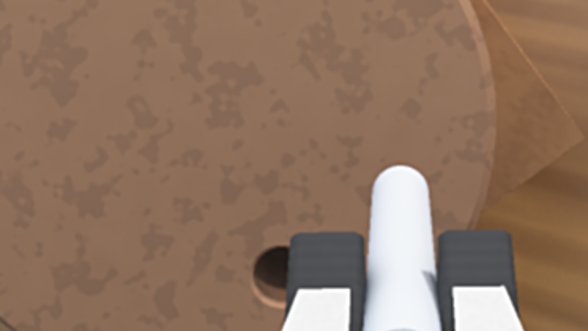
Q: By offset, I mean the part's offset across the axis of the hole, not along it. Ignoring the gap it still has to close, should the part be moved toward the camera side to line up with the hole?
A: No
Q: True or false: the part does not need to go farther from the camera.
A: False
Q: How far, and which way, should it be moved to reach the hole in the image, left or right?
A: 13.1 mm left
